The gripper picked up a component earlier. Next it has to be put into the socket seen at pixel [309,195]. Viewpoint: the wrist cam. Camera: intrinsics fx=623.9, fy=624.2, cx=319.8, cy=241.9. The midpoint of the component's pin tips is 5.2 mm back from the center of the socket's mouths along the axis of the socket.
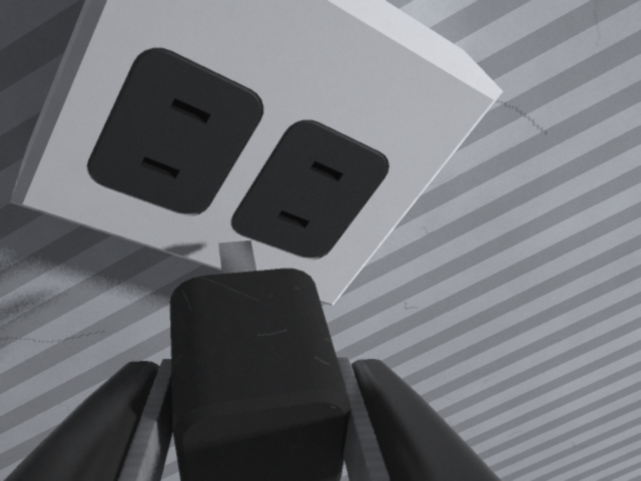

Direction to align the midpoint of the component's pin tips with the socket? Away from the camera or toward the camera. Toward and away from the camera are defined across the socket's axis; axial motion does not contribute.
toward
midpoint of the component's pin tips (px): [235, 267]
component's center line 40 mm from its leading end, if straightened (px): [260, 439]
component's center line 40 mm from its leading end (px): [261, 439]

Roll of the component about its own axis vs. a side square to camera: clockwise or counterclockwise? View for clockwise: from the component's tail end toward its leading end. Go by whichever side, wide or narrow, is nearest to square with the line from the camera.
clockwise
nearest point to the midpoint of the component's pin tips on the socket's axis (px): [314, 211]
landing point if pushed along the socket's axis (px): [233, 251]

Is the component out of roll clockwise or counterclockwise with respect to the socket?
counterclockwise

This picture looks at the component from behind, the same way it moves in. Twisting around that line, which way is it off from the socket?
Counterclockwise.
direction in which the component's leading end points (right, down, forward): [-0.20, -0.62, 0.76]

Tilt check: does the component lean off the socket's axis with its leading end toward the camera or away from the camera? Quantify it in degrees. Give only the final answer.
0 degrees
